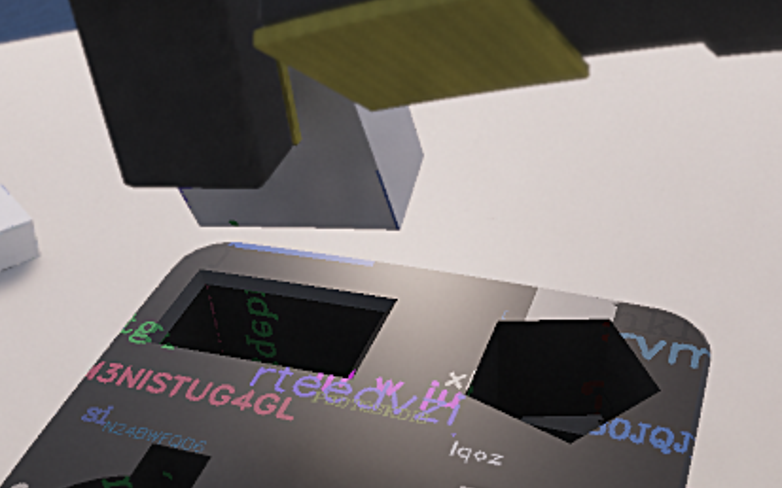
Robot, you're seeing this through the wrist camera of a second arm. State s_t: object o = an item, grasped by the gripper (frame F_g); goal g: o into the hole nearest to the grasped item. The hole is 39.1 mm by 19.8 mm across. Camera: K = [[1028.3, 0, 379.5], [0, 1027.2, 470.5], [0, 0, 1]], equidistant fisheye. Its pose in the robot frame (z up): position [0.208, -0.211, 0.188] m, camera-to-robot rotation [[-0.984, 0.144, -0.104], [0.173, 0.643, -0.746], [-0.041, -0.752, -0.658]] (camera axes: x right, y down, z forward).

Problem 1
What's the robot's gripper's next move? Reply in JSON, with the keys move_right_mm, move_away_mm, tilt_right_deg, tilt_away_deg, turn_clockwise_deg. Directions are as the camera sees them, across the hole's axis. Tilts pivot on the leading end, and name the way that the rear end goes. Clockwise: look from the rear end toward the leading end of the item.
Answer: {"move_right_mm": -11.0, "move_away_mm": 6.5, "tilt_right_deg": 12, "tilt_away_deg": 12, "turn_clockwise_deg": 3}
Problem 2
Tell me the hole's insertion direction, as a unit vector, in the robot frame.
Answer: [-0.05, -0.09, -0.99]
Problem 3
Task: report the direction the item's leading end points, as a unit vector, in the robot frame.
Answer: [-0.26, -0.29, -0.92]
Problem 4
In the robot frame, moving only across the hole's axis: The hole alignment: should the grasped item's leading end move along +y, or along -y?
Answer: -y
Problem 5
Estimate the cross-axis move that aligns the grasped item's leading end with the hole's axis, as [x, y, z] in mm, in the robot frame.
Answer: [10.8, -6.7, 0.0]
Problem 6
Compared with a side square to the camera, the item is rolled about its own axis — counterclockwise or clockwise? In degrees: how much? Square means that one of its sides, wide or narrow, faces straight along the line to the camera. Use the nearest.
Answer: 34 degrees clockwise
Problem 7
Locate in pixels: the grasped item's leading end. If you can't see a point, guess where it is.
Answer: [311, 194]
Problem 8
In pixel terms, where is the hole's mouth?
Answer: [269, 319]
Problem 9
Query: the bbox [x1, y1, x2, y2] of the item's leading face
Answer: [208, 163, 418, 229]
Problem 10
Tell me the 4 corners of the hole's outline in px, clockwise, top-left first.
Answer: [203, 276], [384, 303], [345, 370], [156, 336]
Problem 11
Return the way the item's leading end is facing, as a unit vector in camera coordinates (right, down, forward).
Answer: [0.24, 0.47, 0.85]
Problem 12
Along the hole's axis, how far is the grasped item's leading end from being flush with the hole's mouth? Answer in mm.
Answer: 29.6 mm
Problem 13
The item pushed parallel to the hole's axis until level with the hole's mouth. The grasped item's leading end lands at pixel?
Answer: [330, 330]
